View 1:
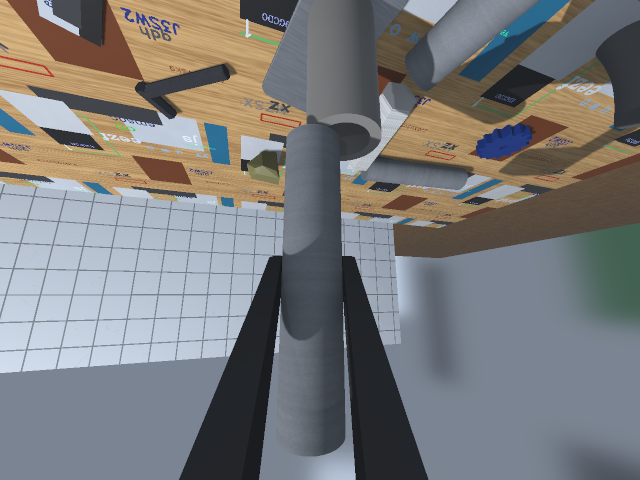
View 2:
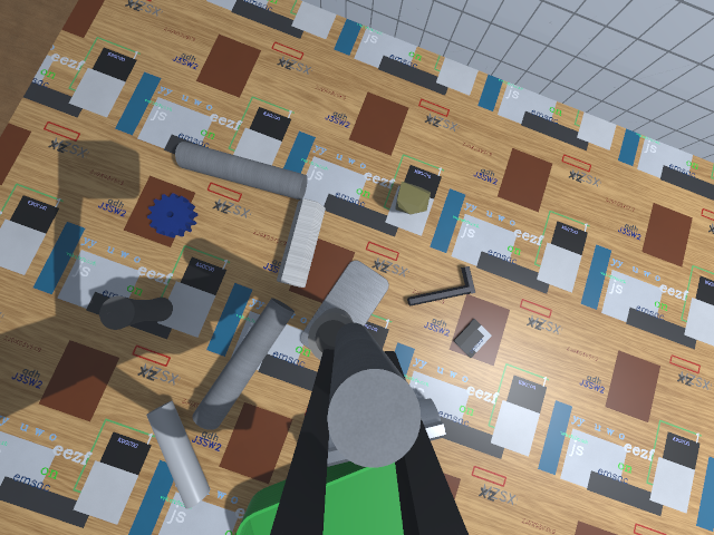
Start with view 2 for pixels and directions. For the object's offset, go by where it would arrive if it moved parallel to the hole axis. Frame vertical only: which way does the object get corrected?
Toward the top

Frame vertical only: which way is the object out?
Toward the bottom

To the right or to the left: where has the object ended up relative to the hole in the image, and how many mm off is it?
To the right, 14.4 mm

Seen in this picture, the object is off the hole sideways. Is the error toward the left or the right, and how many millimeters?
Toward the right, 14.4 mm
